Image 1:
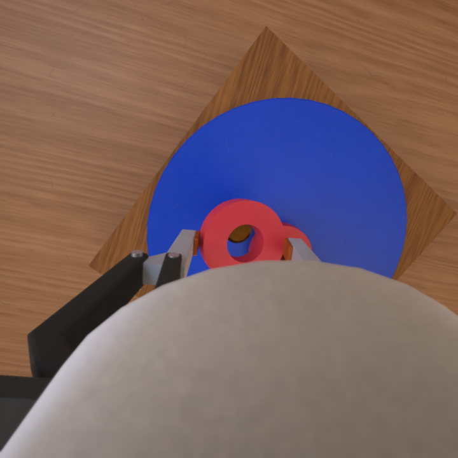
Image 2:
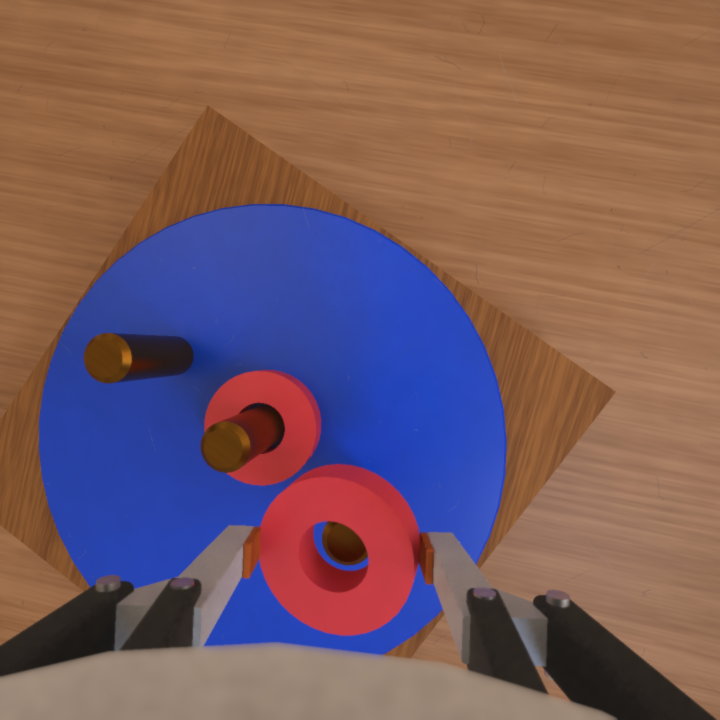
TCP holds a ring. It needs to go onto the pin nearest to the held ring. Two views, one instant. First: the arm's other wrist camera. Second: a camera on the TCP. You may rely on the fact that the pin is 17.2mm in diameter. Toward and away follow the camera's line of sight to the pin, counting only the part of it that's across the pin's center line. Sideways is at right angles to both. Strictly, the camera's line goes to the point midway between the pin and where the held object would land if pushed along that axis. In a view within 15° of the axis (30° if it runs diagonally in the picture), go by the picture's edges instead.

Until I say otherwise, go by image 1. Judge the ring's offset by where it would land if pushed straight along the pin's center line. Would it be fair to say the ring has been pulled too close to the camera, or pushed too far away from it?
pushed
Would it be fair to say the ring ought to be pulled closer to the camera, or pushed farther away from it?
pulled
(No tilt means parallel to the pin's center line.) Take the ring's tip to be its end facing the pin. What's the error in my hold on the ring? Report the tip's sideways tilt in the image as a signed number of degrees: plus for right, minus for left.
-11°
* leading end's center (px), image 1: x=238, y=239
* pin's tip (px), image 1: x=237, y=230
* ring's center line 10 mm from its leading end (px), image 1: x=244, y=242
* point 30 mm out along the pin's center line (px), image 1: x=246, y=245
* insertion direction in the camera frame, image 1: [-0.11, -0.24, 0.96]
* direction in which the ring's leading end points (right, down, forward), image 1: [-0.28, -0.17, 0.94]
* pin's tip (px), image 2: x=347, y=541
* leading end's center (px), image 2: x=345, y=537
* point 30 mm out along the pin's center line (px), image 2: x=333, y=586
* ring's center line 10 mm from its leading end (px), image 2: x=335, y=553
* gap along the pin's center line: 6 mm
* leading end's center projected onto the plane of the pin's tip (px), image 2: x=347, y=530
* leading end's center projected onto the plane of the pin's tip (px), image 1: x=237, y=236
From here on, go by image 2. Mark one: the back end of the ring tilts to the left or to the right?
left
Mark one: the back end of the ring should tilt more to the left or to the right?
right
